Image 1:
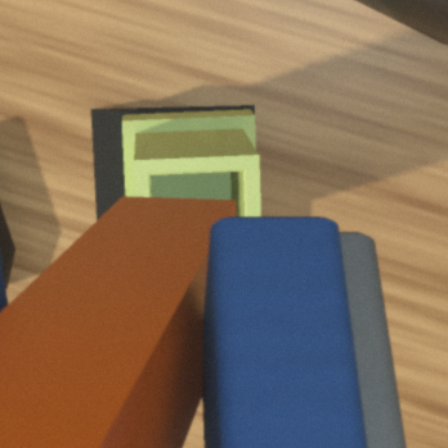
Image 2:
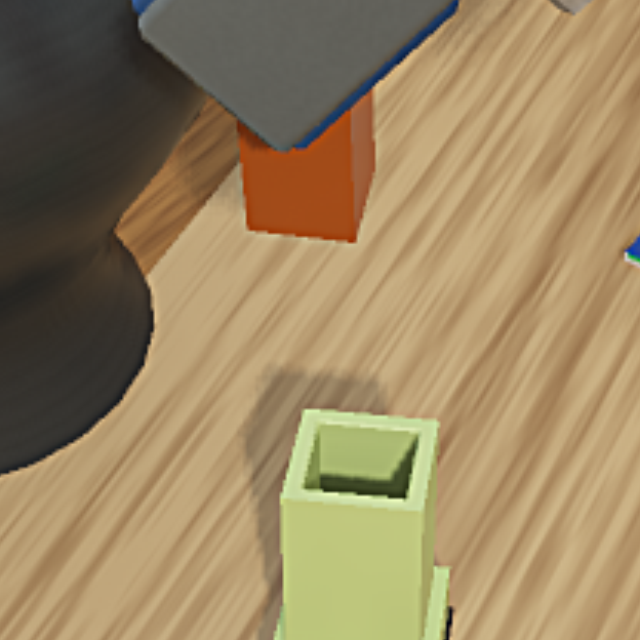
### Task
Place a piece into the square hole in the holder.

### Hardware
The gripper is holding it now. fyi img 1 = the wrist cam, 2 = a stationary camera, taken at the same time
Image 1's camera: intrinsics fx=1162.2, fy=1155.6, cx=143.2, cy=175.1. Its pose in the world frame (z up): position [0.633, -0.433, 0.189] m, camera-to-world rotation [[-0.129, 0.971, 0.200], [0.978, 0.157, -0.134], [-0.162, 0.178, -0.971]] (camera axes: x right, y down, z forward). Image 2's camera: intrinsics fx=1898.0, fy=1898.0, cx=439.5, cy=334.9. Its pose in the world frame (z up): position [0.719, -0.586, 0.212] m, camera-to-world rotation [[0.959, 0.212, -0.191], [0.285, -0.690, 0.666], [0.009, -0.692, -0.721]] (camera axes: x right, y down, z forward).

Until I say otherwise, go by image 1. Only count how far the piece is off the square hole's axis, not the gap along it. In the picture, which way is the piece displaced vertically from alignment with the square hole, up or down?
Up

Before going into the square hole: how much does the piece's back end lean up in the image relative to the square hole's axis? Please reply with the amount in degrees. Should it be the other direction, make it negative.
0

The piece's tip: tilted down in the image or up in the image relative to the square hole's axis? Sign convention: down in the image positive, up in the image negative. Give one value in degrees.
0

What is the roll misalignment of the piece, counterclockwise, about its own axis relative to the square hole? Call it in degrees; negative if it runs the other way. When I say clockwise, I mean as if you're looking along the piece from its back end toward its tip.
-3

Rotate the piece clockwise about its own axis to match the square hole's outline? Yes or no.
No

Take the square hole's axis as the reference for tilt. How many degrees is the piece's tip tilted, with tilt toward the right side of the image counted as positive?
11°

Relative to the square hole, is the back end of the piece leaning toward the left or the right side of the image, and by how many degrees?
Toward the left side, 11 degrees

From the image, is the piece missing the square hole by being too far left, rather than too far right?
Yes

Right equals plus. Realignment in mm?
3.9 mm
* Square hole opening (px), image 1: [198, 218]
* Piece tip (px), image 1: [178, 253]
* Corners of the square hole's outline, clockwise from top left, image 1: [150, 175], [243, 171], [246, 261], [154, 265]
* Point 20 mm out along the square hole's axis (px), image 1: [206, 253]
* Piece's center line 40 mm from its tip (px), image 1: [87, 393]
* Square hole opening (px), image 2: [361, 458]
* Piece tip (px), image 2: [312, 199]
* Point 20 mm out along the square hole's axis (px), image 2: [362, 325]
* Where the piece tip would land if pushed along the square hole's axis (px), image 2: [316, 474]
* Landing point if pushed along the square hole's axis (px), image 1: [170, 184]
